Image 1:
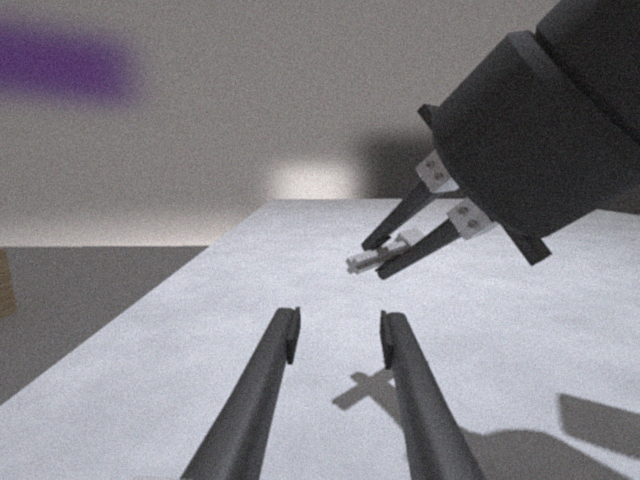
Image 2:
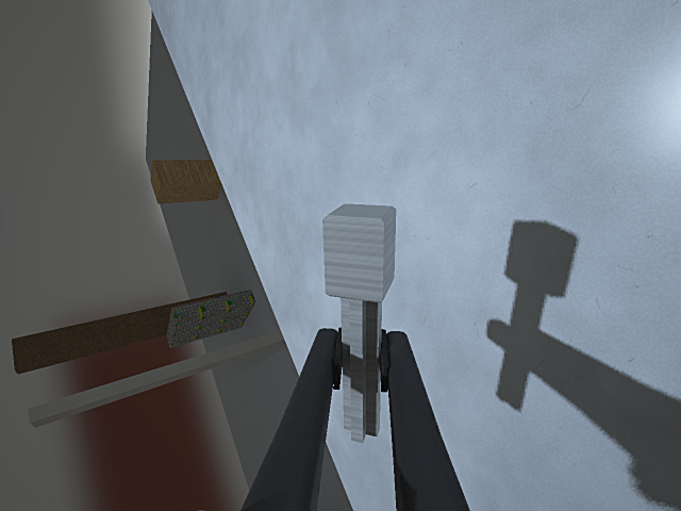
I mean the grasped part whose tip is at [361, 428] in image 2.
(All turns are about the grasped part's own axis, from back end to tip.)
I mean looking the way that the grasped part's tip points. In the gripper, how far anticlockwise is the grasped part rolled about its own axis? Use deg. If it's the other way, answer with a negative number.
-15
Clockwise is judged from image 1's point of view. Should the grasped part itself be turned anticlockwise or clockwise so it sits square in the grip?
Clockwise
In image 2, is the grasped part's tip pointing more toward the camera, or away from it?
Away
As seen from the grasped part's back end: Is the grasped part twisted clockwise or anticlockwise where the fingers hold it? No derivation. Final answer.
Clockwise
